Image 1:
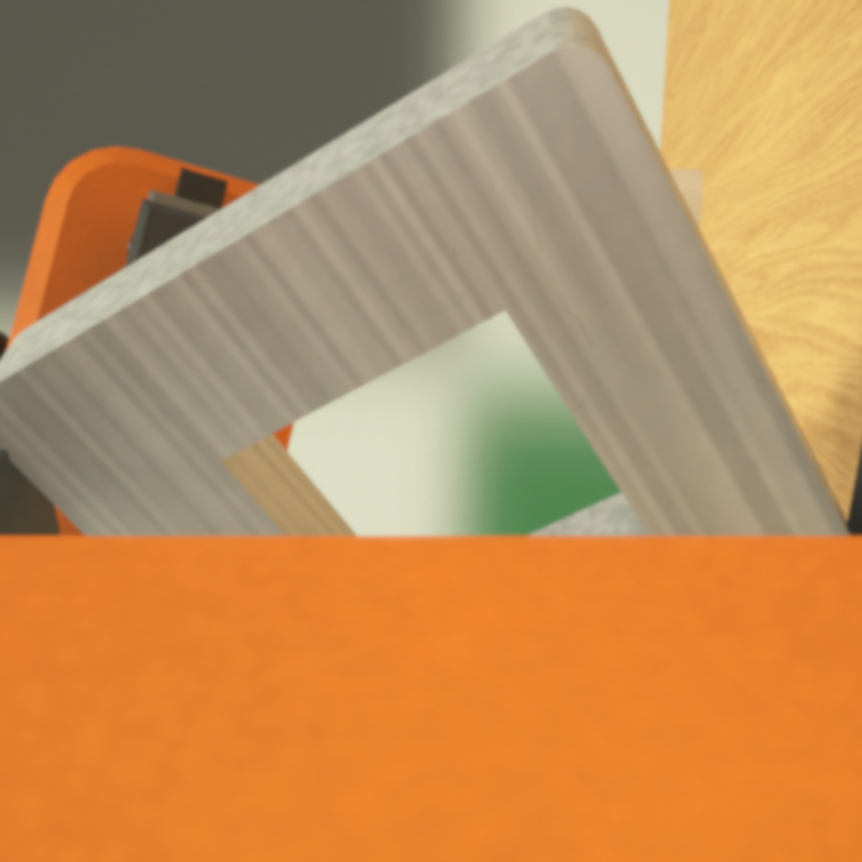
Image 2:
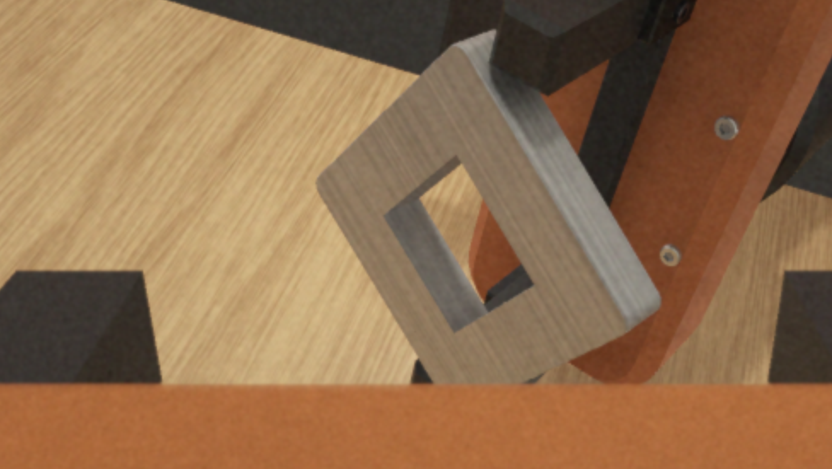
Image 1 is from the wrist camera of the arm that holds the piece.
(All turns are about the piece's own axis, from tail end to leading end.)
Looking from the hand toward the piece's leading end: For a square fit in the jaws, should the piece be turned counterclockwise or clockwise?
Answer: Clockwise

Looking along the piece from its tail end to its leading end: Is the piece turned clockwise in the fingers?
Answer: No

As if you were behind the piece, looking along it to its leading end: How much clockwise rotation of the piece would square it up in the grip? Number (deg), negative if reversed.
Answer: 30.6
